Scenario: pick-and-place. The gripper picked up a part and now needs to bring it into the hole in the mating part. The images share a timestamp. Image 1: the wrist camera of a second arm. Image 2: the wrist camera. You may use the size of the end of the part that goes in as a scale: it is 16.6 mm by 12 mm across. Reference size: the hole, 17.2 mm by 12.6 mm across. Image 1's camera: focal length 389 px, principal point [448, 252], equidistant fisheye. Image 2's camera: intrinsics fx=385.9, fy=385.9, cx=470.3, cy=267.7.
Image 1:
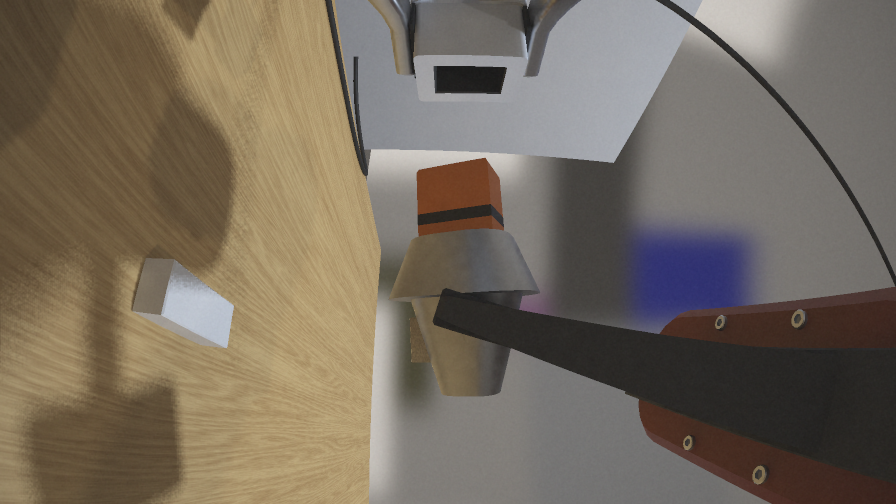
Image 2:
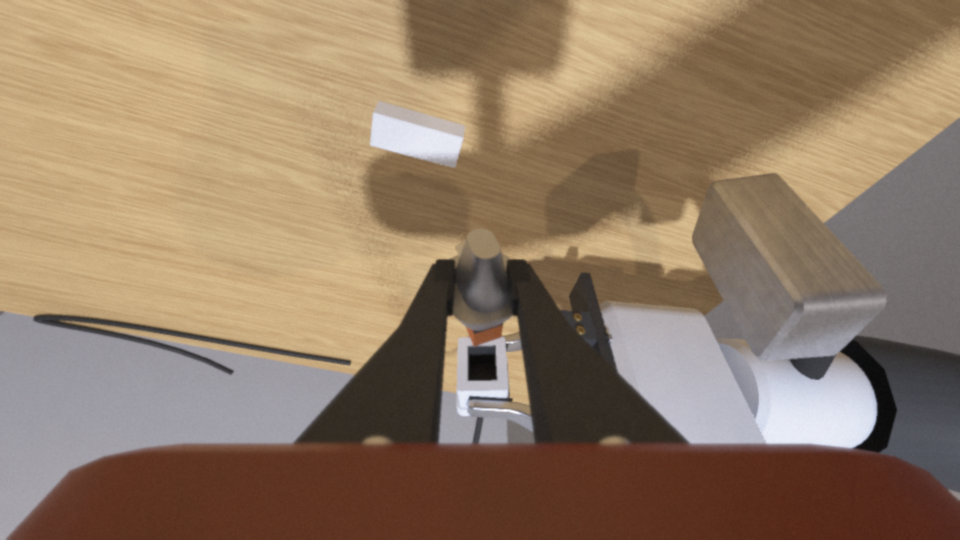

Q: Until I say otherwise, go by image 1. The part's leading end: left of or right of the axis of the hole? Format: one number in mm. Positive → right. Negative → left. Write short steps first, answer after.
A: Leading end at [459, 172], hole at [469, 80]
Gap along the axis ≈ 25.5 mm
Pushed straight in, it lands at [458, 80]
Its miss has a component of 10.9 px left
Scale that way ≈ 3.9 px/mm
Offset = 10.9 / 3.9 = 2.8 mm
Answer: -2.8
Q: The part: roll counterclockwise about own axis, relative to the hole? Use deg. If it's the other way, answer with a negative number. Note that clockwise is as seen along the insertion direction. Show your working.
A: Across its leading end, its midline runs from [428, 177] to [491, 166]
Matched to the hole, that would run from [425, 173] to [492, 170]
So it's rolled about 20° counterclockwise
Answer: 20
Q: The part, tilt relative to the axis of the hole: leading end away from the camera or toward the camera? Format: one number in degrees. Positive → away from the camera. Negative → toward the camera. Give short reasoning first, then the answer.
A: Leading end at [459, 172]
50 mm back along its center line: [470, 391]
If it were straight, that would be at [459, 389]
The difference has a component of 2.1 px toward the camera
At about 1.0 px/mm, that's 2.1 / 1.0 = 2.1 mm
Its rear end leans asin(2.1 / 50) = 2° that way, so its leading end points away from the camera
Answer: 2
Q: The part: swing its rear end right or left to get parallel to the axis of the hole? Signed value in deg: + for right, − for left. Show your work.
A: Leading end at [459, 172]
50 mm back along its center line: [470, 391]
If it were straight, that would be at [459, 389]
The difference has a component of 11.1 px right
At about 4.51 px/mm, that's 11.1 / 4.51 = 2.5 mm
Its rear end leans asin(2.5 / 50) = 3° that way, so its leading end points left
Answer: -3
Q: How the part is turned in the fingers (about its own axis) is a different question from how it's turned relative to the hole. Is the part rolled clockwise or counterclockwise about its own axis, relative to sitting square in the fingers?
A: Counterclockwise
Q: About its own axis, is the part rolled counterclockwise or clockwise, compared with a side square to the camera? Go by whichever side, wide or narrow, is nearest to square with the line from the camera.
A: Counterclockwise
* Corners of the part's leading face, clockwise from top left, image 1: [418, 169], [485, 157], [497, 174], [437, 184]
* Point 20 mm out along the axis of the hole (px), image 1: [470, 150]
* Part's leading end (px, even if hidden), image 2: [480, 326]
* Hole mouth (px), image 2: [481, 362]
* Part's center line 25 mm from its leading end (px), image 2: [481, 290]
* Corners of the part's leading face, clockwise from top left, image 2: [461, 315], [486, 307], [500, 337], [474, 346]
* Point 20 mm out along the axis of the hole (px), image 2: [480, 339]
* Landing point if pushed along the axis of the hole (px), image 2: [481, 357]
